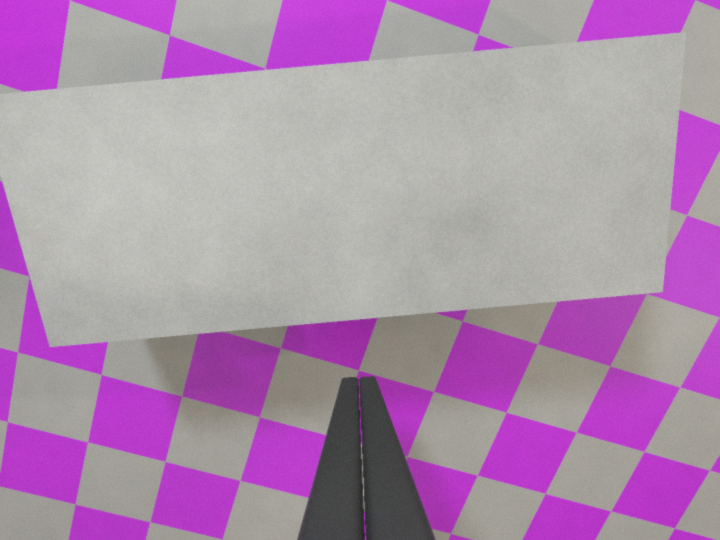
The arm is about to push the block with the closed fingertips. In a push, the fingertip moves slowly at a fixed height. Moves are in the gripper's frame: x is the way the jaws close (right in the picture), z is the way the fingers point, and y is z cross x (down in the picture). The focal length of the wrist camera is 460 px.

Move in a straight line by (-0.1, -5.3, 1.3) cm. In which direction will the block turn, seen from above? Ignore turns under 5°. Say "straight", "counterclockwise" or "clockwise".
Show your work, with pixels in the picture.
The push goes from (359, 393) to (346, 213).
In the picture, it goes mostly up.
The center of mass is at (345, 192).
The push's line passes through the center of mass.
Pushing up, through the center of mass, slides it with almost no turn.
Answer: straight
